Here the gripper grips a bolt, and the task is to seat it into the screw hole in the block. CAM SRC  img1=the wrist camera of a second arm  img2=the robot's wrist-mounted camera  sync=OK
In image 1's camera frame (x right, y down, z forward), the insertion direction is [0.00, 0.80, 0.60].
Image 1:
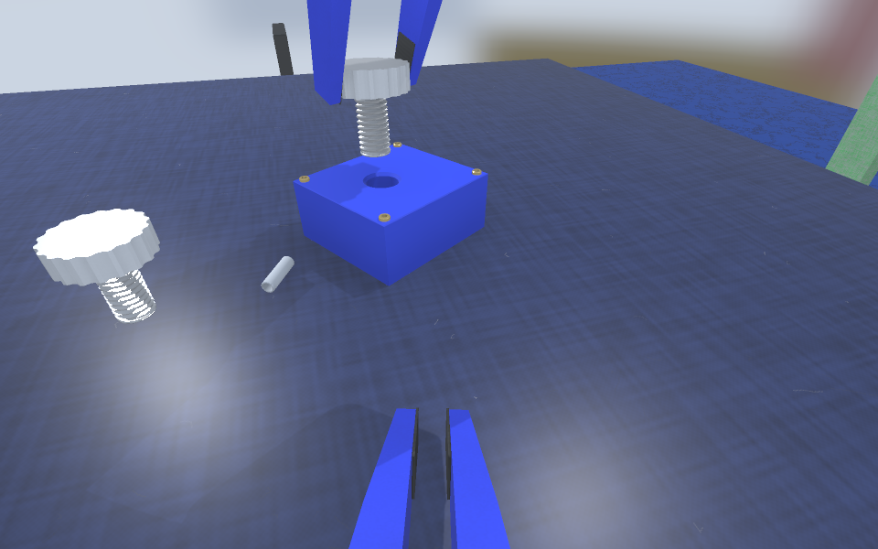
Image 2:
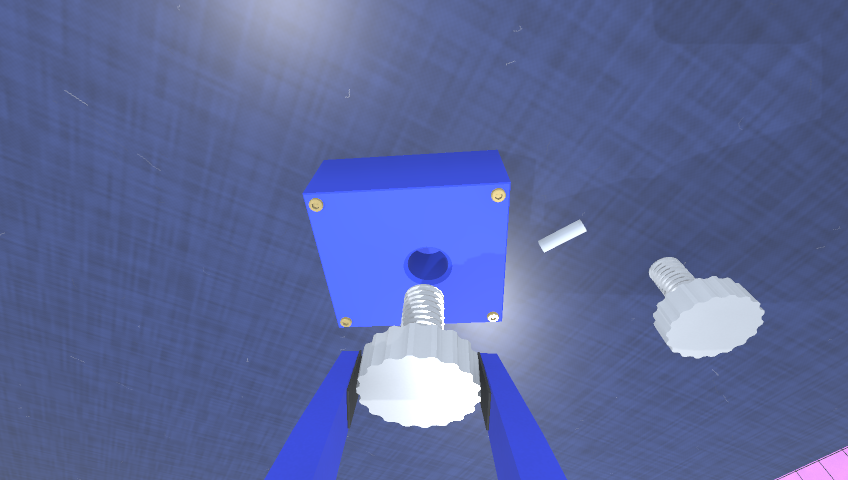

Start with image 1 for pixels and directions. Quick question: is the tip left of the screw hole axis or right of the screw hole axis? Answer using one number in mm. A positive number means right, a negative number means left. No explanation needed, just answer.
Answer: -2.8

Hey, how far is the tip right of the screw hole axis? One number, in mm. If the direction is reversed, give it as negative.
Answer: -2.8

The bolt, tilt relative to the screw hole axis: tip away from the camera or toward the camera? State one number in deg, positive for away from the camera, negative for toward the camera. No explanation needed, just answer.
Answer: -3

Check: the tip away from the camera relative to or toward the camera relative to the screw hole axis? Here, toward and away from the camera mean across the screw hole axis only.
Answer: away

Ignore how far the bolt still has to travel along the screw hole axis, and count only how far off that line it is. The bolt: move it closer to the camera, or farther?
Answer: Closer
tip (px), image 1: (375, 152)
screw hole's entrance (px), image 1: (382, 179)
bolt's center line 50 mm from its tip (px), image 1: (368, 67)
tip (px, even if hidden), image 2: (424, 297)
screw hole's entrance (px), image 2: (427, 266)
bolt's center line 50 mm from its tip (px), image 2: (418, 389)
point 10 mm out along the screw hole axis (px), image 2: (427, 279)
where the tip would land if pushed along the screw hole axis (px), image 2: (424, 277)
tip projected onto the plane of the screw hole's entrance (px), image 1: (377, 175)
